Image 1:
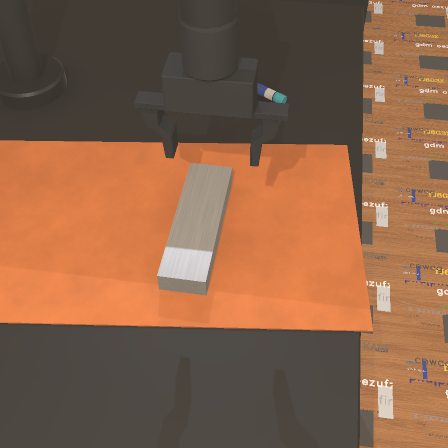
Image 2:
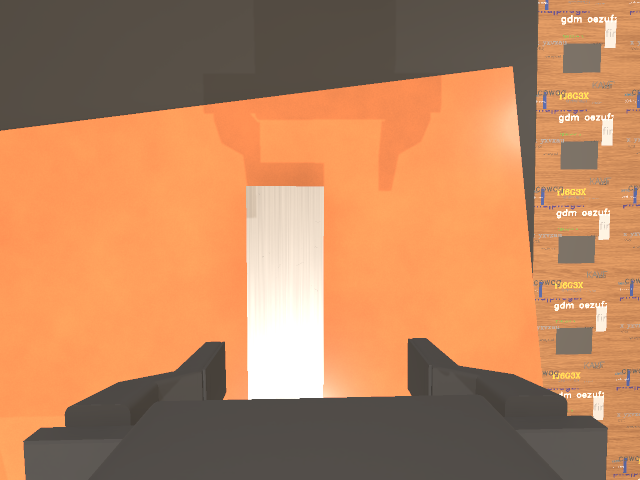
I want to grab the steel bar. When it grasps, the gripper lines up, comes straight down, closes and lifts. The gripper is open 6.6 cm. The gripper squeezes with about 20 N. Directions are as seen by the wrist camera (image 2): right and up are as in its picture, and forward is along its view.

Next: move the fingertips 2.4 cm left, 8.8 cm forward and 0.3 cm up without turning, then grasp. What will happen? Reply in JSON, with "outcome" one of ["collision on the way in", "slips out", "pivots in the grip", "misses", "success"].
{"outcome": "success"}

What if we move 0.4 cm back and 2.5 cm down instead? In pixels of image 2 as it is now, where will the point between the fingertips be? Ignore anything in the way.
[317, 441]

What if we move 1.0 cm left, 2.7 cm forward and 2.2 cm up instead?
[294, 294]

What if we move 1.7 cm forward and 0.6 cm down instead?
[317, 366]

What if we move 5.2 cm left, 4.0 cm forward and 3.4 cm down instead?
[208, 409]

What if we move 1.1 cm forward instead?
[317, 355]

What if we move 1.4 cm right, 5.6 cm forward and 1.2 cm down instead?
[345, 351]

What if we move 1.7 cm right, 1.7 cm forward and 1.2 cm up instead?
[359, 322]
